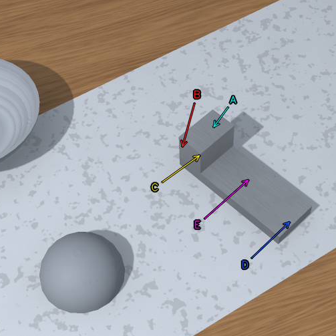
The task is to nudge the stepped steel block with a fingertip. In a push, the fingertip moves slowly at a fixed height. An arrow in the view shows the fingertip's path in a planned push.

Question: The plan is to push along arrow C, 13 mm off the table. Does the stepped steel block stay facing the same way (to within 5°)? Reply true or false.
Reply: false
